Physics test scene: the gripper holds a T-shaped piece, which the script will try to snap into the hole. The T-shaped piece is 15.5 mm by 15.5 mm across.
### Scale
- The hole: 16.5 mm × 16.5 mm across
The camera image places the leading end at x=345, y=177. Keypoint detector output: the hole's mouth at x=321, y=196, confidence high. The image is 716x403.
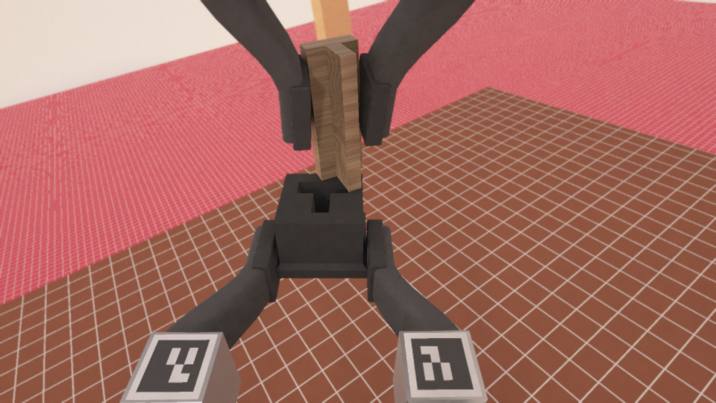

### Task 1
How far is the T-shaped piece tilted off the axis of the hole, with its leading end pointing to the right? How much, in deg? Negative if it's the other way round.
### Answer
2.7
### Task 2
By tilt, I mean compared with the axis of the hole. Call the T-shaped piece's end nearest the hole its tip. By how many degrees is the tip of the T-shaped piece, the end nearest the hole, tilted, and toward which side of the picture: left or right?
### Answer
2.7° to the right
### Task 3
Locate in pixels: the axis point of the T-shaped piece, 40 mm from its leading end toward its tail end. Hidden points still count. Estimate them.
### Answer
x=337, y=59
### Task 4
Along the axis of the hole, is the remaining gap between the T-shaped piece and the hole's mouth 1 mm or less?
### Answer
yes
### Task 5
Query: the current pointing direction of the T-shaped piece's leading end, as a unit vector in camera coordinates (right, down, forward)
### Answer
[0.04, 0.77, 0.64]
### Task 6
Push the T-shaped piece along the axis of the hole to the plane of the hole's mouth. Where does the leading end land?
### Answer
x=345, y=178
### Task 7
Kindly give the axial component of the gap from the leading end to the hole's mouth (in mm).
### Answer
0.5 mm
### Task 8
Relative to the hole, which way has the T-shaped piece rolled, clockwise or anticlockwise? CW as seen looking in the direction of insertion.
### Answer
anticlockwise
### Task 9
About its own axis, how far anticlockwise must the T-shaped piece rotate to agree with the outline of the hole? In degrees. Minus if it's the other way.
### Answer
-25.8
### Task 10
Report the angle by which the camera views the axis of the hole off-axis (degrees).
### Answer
53.2°
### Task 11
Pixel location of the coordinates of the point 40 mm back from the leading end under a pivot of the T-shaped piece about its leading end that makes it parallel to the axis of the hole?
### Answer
x=343, y=57
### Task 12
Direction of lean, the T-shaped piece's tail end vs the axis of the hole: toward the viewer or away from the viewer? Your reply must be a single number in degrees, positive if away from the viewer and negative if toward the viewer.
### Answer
-2.0
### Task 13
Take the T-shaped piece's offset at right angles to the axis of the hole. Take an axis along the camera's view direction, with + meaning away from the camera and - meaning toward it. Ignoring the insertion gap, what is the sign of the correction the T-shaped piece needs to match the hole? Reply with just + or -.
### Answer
-
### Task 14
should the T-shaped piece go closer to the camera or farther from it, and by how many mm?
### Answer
closer to the camera, 9.5 mm
